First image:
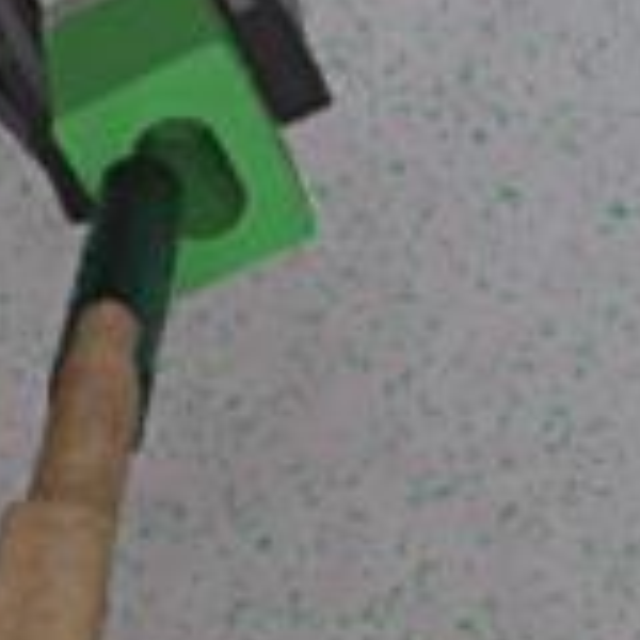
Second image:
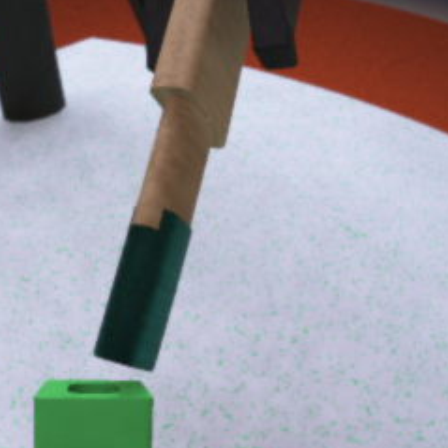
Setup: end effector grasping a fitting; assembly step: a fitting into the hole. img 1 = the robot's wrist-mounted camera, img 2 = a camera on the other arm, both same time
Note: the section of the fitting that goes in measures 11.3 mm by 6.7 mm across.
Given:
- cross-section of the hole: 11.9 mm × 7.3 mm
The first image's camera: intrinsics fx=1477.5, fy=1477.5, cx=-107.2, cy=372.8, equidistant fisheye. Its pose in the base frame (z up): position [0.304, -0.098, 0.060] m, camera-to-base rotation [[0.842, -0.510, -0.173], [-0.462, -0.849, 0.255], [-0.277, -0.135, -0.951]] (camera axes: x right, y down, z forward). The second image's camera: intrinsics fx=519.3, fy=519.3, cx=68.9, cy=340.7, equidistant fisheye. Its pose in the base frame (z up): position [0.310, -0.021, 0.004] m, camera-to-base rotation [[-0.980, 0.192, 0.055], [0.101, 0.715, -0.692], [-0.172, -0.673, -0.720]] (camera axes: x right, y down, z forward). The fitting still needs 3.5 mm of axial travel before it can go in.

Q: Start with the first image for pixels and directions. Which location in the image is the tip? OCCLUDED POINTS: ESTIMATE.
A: x=140, y=210

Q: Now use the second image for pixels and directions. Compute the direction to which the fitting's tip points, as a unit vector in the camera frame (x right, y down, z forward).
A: [-0.28, 0.96, 0.02]

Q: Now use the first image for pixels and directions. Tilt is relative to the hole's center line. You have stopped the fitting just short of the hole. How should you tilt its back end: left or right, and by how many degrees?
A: Right, 15°

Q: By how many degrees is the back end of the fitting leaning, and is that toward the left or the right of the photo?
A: 15°, toward the left.

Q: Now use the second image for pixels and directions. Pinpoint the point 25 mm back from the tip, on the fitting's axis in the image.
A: x=170, y=194

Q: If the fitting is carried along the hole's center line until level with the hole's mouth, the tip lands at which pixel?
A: x=123, y=389

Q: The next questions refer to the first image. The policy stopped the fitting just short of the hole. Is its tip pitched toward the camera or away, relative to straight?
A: Its tip is pitched toward the camera.

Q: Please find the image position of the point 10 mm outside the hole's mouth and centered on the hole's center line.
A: x=206, y=245

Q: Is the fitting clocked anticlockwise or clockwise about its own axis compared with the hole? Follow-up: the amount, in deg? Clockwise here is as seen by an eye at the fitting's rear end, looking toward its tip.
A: 31 deg clockwise

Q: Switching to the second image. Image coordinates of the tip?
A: x=123, y=364

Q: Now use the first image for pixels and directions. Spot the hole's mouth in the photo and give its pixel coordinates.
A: x=189, y=180

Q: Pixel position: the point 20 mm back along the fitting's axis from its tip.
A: x=100, y=394

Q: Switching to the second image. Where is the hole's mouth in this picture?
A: x=93, y=388

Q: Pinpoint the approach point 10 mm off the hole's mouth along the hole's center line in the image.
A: x=93, y=317

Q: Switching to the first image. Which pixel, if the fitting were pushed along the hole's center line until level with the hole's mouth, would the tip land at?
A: x=135, y=188

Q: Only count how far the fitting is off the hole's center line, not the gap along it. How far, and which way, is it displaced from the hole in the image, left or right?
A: 4.4 mm left

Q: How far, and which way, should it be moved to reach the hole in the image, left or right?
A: 4.4 mm right

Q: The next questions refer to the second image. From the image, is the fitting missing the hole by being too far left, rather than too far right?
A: No

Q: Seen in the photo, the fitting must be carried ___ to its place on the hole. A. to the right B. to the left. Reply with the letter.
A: B
